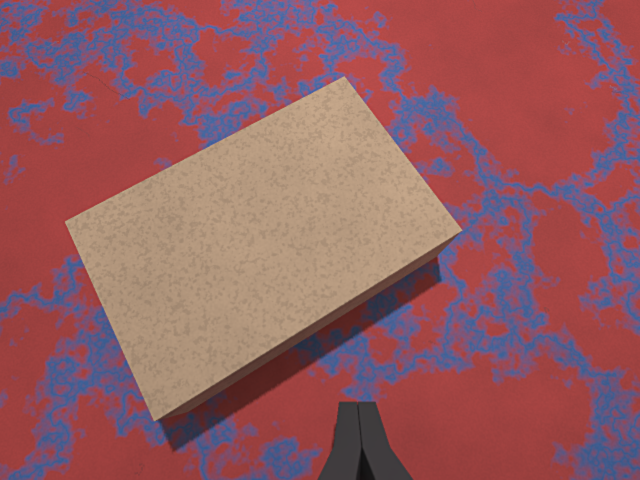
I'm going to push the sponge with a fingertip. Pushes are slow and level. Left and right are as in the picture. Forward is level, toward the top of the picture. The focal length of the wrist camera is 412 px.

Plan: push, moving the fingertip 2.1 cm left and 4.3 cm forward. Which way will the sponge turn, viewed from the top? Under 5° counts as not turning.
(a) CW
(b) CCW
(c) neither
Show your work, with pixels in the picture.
The push goes from (356, 419) to (289, 281).
In the picture, it goes mostly up.
The center of mass is at (268, 240).
The push's line passes through the center of mass.
Pushing up, through the center of mass, slides it with almost no turn.
Answer: c
